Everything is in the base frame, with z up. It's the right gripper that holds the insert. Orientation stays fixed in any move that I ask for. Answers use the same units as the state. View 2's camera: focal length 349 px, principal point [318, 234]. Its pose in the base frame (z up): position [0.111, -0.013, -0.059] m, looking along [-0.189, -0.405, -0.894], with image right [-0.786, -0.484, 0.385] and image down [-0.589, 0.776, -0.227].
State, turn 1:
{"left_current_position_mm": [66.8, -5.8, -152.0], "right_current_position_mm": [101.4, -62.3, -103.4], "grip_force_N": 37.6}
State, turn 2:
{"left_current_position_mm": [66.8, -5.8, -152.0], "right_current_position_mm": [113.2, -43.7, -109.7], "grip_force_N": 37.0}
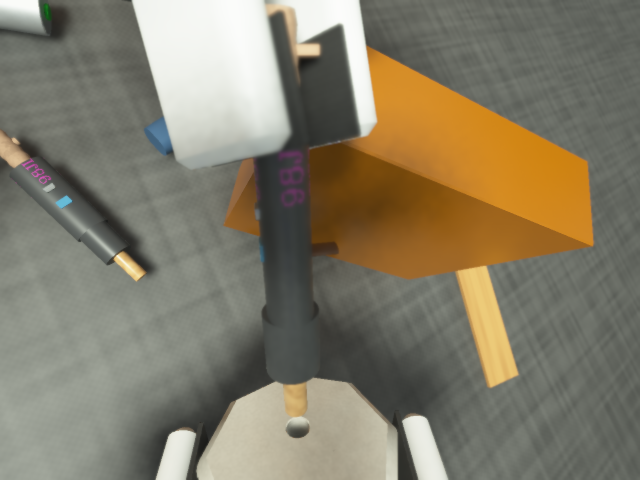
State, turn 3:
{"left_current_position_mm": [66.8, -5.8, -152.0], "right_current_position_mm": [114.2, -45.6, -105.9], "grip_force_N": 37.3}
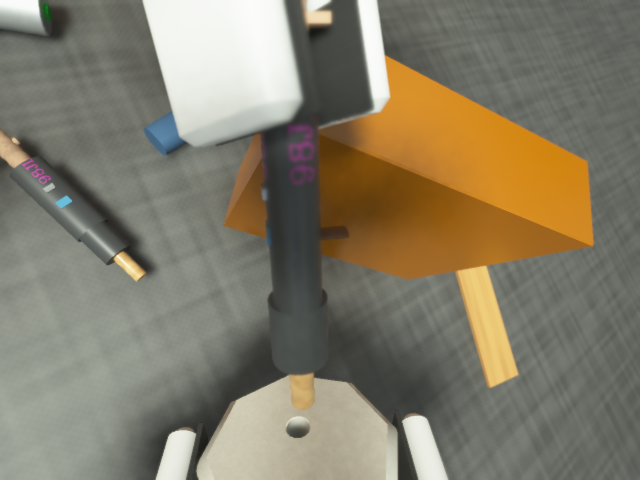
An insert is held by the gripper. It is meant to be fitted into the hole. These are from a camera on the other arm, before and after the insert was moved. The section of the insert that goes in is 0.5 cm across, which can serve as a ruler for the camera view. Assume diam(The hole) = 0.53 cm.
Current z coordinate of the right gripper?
-105.9 mm
